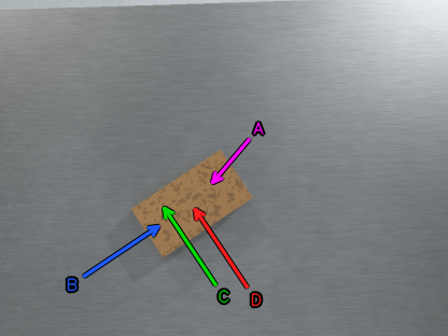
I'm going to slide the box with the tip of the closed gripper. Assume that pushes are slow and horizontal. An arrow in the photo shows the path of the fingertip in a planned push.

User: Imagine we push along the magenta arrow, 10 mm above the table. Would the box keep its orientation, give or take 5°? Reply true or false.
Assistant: true
